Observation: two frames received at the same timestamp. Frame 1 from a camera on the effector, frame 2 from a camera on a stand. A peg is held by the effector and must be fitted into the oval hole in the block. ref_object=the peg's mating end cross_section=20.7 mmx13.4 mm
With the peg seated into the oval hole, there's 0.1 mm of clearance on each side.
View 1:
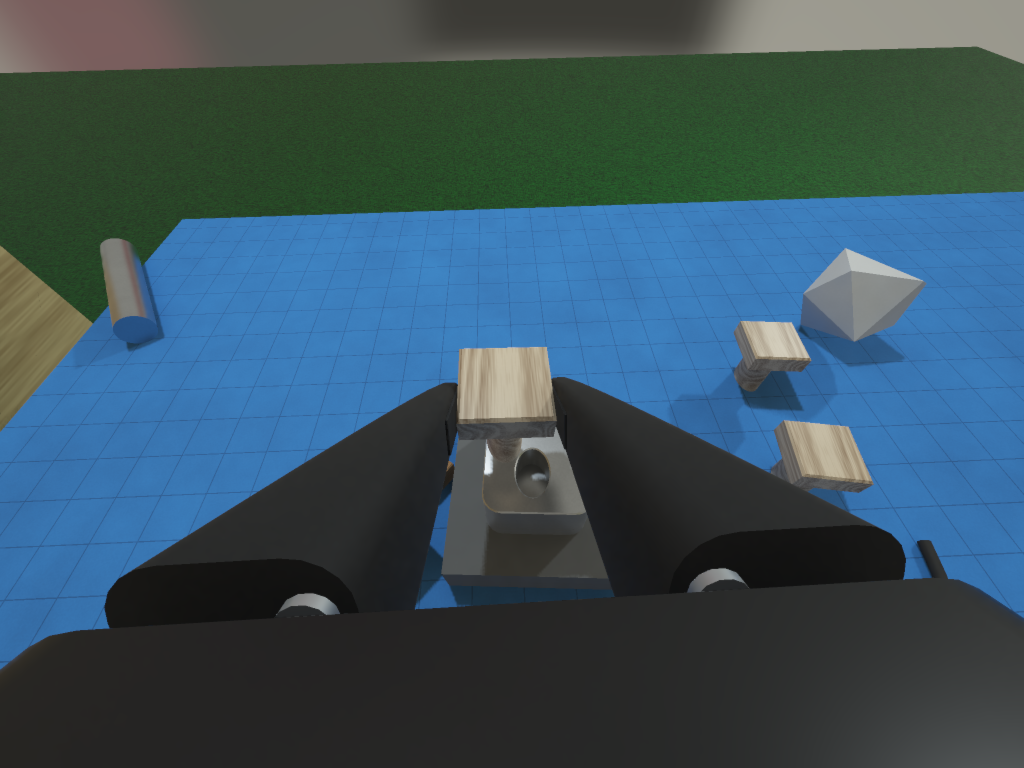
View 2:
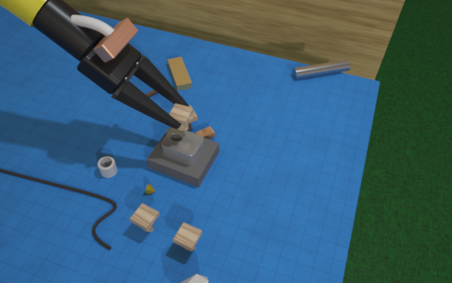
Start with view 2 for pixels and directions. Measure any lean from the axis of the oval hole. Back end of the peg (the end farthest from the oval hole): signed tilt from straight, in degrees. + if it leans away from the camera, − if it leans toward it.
-1.7°
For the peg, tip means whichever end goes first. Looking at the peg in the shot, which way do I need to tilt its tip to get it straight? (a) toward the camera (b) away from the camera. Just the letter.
a
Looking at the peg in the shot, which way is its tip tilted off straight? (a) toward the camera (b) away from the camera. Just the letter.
b
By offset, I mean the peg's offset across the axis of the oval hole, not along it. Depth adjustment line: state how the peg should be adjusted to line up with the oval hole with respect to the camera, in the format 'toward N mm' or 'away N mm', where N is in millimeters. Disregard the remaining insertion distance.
toward 5.8 mm
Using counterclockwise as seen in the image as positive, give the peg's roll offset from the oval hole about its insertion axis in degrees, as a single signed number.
4.5
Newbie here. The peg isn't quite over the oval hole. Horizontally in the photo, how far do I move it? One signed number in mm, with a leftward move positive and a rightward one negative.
+11.5 mm
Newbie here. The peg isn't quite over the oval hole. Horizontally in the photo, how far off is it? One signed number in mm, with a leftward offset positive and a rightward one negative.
-11.5 mm
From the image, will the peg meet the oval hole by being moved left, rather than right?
Yes
